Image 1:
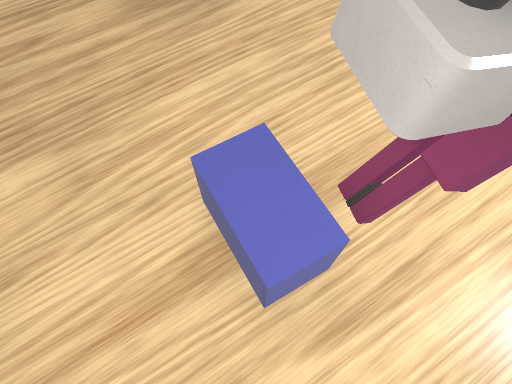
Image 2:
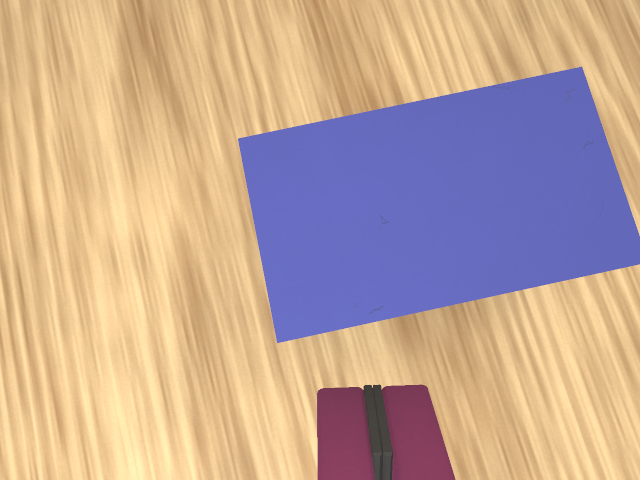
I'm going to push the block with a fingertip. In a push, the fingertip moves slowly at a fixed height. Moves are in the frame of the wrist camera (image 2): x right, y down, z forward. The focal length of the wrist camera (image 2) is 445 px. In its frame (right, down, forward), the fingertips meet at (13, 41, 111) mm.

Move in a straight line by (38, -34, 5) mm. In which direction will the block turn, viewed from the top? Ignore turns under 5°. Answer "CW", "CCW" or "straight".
CCW
